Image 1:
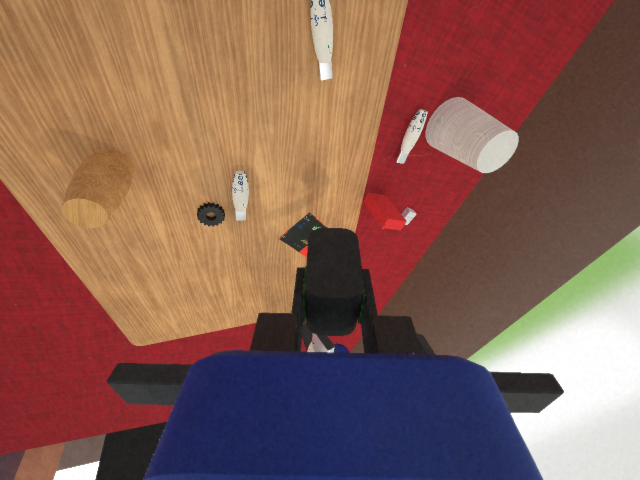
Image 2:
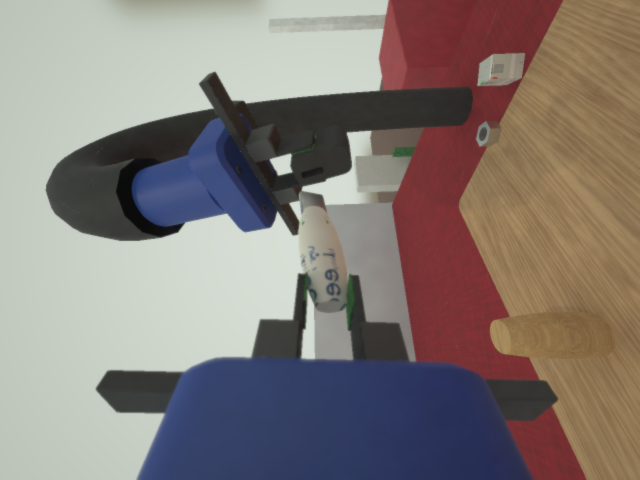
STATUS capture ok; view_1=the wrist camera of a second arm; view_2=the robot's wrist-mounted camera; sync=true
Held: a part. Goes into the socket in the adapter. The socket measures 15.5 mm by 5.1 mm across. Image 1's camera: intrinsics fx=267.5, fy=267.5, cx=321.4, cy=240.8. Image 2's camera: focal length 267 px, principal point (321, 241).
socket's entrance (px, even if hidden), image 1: (324, 310)
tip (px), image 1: (323, 337)
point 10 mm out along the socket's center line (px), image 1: (324, 322)
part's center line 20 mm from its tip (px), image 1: (322, 350)
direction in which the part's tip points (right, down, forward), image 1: [0.03, -0.64, -0.77]
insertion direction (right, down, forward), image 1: [0.02, -0.75, -0.67]
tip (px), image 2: (311, 195)
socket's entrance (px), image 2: (312, 172)
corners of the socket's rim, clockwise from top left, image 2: (300, 172), (322, 166), (324, 172), (302, 179)
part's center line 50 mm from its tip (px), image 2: (322, 258)
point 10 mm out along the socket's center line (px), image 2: (311, 181)
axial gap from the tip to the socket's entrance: 24 mm
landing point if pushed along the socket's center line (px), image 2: (312, 172)
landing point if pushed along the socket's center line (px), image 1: (324, 310)
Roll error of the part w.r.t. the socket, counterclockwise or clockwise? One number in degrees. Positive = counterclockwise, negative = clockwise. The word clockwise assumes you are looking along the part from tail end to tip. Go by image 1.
-37.0
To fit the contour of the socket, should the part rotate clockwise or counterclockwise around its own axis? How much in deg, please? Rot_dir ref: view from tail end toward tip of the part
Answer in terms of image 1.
counterclockwise, 37.0°
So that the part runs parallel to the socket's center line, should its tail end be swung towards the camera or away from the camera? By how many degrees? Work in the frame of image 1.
towards, 8.4°
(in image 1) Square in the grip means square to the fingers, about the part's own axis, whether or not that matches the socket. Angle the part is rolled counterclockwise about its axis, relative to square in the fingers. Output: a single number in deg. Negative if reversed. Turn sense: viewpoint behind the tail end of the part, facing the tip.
-15.9
